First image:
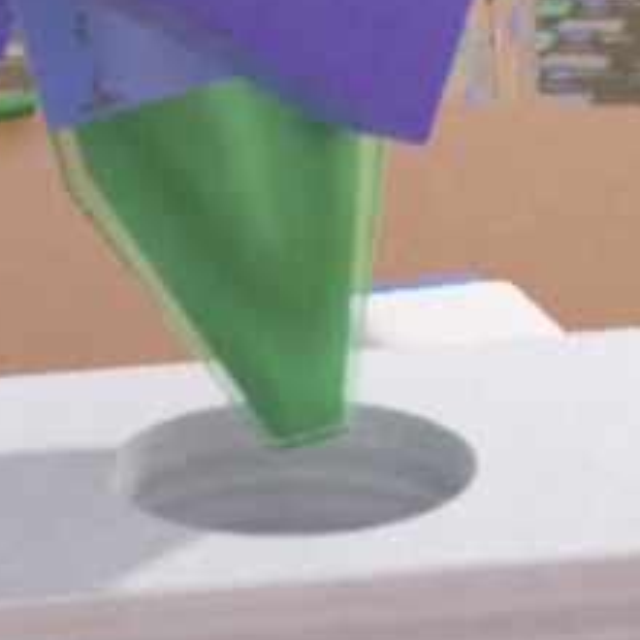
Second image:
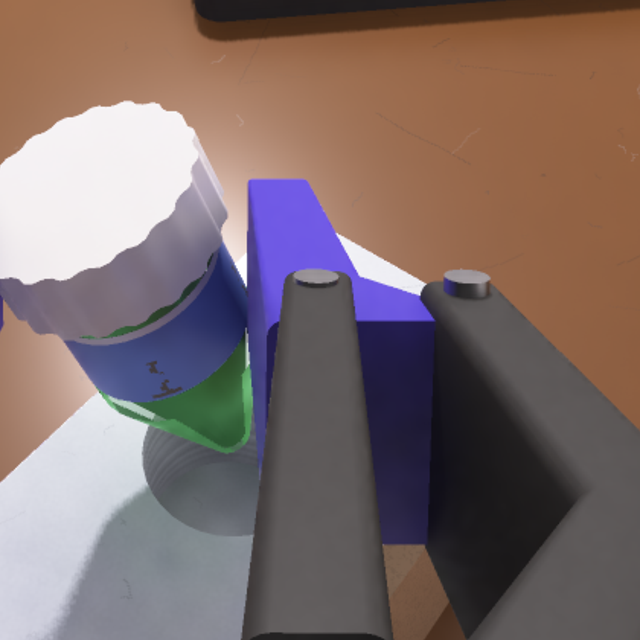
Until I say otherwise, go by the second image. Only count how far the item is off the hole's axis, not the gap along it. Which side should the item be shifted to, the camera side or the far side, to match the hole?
The camera side, 2.5 mm.

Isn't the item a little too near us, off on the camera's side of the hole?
No

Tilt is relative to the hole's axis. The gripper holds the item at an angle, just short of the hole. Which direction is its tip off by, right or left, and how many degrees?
Right, 21 degrees

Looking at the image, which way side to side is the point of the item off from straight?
Right

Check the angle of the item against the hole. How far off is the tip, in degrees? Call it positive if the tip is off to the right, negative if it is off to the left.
+21°
